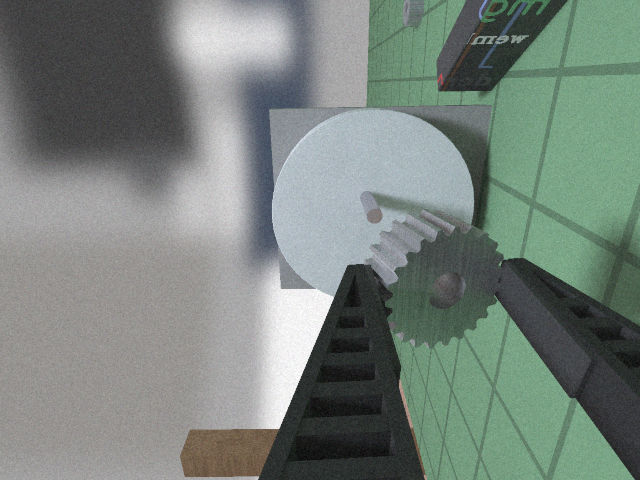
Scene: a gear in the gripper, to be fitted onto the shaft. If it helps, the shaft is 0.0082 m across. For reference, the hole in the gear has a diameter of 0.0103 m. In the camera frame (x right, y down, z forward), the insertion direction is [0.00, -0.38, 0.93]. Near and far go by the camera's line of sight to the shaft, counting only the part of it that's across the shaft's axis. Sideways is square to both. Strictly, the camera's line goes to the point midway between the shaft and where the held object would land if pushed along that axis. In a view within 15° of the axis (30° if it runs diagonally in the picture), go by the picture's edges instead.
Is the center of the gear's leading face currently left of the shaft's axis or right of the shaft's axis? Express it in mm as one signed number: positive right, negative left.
6.2

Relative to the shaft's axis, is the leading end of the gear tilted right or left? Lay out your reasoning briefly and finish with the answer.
Leading end at [417, 266]
10 mm back along its center line: [437, 283]
If it were straight, that would be at [426, 284]
The difference has a component of 10.3 px right
At about 3.98 px/mm, that's 10.3 / 3.98 = 2.6 mm
Its tail end leans asin(2.6 / 10) = 15° that way, so its leading end points left
Answer: left

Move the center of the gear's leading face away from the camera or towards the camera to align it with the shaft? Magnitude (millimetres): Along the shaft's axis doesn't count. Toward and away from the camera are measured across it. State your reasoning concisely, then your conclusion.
Leading end at [417, 266], shaft at [374, 216]
Gap along the axis ≈ 89.3 mm
Pushed straight on, it lands at [375, 188]
Its miss has a component of 25.2 px towards the camera
Scale that way ≈ 1.86 px/mm
Offset = 25.2 / 1.86 = 13.5 mm
Answer: 13.5 mm away

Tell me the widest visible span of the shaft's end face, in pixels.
16

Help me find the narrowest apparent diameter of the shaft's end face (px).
15

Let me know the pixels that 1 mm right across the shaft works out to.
2.0

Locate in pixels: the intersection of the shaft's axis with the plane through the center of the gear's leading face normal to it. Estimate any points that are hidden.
[414, 312]
